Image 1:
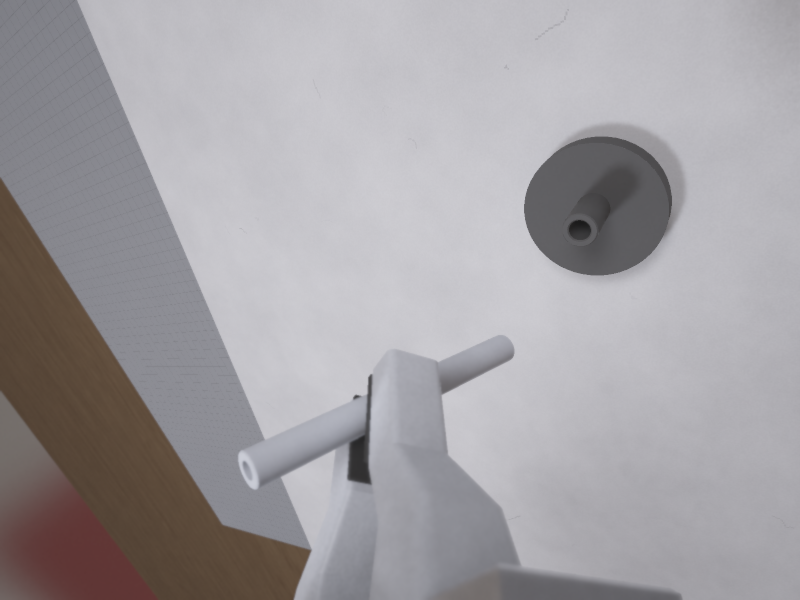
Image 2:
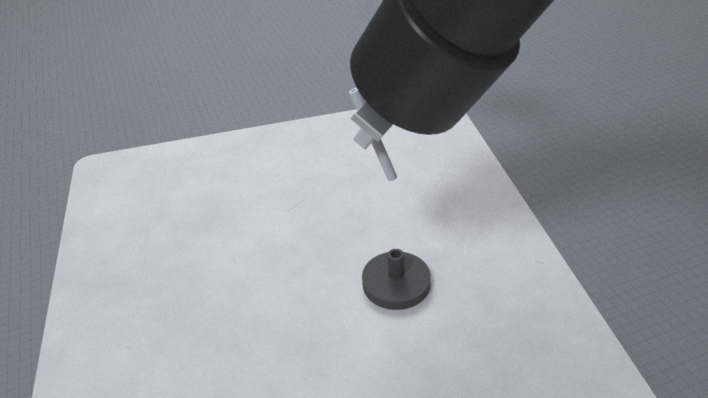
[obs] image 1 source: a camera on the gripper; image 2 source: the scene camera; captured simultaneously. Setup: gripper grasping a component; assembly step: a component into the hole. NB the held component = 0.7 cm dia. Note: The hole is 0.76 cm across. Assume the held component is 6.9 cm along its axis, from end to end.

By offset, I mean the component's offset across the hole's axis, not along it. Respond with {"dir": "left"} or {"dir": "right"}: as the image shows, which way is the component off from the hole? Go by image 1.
{"dir": "left"}
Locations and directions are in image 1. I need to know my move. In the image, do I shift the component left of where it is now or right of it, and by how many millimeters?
Right of it, 1.2 mm
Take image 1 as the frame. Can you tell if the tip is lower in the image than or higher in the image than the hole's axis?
lower
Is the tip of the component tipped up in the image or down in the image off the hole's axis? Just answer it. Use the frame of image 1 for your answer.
down
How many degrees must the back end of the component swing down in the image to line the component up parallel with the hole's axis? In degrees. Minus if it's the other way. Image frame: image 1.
8
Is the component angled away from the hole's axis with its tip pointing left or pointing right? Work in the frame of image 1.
right
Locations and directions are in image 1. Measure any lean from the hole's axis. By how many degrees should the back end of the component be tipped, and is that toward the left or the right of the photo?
19°, toward the right.
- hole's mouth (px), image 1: [579, 230]
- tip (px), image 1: [503, 348]
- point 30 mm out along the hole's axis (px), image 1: [556, 267]
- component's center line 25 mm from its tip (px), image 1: [433, 381]
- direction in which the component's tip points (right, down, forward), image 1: [0.74, -0.25, 0.62]
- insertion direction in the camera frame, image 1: [0.48, -0.49, 0.73]
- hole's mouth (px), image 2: [395, 254]
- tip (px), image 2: [392, 178]
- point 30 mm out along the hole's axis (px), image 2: [395, 225]
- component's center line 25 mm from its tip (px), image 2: [379, 148]
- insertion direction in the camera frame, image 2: [0.07, 0.76, 0.64]
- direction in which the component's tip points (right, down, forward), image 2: [0.39, 0.79, 0.47]
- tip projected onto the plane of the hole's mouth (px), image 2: [394, 255]
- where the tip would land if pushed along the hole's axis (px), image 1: [575, 233]
